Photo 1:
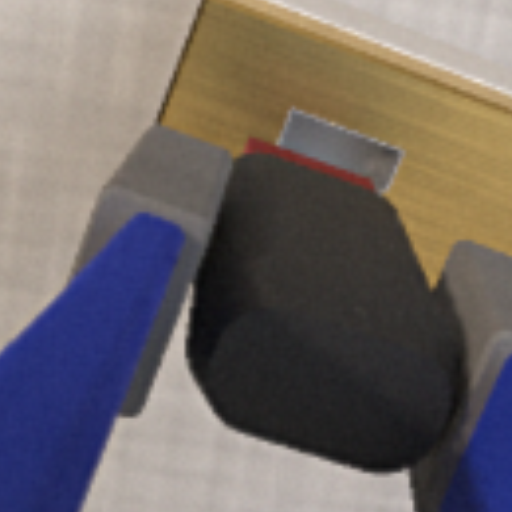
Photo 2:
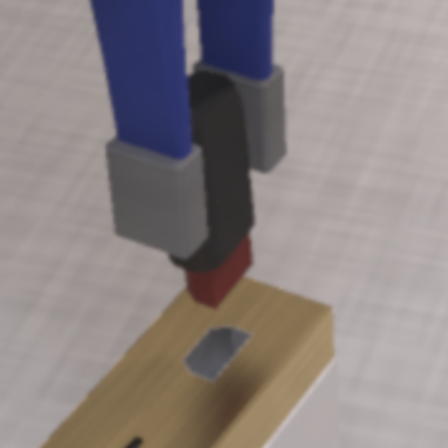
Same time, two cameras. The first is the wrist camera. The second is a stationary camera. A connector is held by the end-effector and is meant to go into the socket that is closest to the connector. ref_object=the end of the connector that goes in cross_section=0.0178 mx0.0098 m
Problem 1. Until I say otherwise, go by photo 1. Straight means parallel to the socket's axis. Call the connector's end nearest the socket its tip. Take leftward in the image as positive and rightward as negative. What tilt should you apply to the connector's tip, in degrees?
-2°
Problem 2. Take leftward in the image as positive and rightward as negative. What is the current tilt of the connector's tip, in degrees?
2°
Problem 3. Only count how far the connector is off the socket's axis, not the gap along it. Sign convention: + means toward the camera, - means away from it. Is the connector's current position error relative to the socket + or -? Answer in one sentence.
The error is +.
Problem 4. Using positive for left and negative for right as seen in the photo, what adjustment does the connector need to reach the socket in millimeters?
-6.0 mm
